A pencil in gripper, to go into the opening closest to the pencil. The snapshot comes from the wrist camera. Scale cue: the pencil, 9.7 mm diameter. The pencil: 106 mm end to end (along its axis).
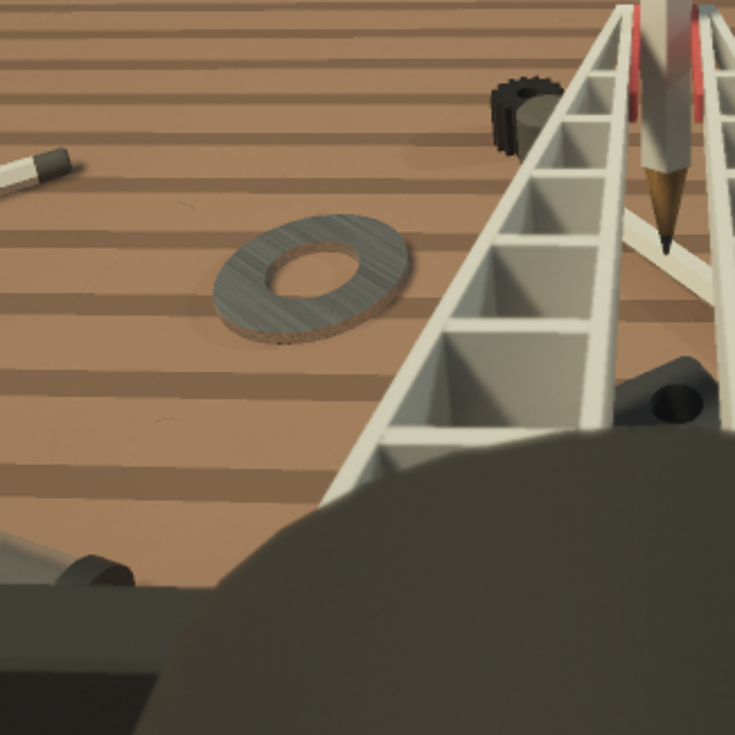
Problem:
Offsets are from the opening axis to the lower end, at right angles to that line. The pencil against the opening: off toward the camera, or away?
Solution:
toward the camera

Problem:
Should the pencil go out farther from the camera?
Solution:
Yes

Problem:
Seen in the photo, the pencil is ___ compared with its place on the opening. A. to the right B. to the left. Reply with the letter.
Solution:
B

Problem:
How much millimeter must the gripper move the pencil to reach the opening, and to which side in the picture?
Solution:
1.4 mm to the right

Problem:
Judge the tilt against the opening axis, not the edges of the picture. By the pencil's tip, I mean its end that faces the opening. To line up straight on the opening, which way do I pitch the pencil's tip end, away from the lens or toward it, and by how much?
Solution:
Away from the lens, 2.3°

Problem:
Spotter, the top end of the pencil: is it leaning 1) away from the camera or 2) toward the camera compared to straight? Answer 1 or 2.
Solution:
1

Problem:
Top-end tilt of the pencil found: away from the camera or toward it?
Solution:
The top end is tilted 2.3° away from the camera.
